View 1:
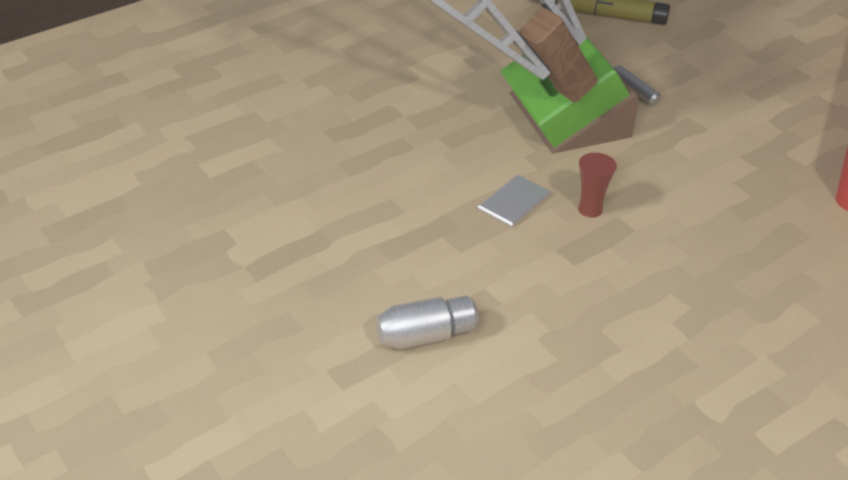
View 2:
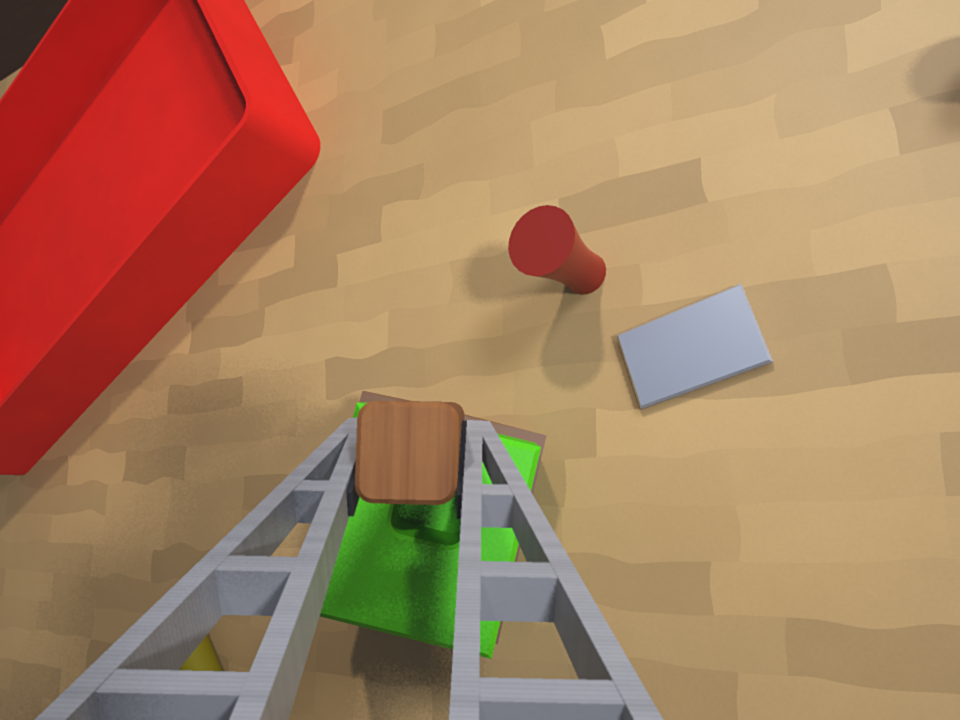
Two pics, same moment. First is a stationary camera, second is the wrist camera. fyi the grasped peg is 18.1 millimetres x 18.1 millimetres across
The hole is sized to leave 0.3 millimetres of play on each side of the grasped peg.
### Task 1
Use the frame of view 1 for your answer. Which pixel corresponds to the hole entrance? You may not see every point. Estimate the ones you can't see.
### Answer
(559, 77)
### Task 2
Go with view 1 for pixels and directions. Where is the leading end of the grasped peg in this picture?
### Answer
(578, 85)
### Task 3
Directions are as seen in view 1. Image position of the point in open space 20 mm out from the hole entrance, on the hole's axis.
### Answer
(543, 53)
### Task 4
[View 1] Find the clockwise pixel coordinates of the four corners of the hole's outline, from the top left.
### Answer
(537, 78), (566, 58), (581, 76), (551, 97)
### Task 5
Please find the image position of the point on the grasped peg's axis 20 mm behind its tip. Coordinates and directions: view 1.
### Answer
(562, 61)
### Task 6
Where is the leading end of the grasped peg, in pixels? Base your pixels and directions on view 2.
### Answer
(427, 437)
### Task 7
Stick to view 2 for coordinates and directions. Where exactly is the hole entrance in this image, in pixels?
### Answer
(432, 503)
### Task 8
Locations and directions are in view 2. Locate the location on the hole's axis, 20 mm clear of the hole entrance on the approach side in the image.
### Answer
(426, 517)
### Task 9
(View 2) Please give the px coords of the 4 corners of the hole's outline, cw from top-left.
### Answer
(405, 458), (477, 475), (459, 549), (387, 531)
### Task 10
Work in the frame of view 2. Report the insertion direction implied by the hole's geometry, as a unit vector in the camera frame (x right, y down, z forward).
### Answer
[0.00, 0.06, 1.00]
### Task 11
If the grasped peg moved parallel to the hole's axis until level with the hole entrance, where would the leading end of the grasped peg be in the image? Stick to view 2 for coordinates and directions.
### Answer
(428, 437)
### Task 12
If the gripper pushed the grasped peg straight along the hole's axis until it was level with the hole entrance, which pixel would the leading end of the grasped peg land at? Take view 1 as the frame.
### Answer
(579, 88)
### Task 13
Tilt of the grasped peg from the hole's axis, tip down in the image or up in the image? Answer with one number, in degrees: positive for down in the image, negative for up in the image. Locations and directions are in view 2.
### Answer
0.0
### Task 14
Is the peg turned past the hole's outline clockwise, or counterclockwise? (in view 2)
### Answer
counterclockwise
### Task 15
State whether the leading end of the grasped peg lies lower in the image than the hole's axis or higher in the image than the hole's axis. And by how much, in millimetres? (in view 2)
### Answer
Higher, 16.4 mm
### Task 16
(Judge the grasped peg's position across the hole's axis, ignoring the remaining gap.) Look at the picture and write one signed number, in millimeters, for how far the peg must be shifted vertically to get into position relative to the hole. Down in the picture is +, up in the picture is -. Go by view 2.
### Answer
+16.4 mm
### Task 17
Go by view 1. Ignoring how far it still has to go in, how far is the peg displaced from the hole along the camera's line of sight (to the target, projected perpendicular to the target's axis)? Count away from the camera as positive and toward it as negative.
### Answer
-15.3 mm
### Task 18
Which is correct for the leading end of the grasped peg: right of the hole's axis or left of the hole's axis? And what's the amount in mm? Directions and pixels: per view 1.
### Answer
Right, 6.0 mm
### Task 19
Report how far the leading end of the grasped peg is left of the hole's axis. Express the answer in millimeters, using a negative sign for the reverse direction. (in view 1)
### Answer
-6.0
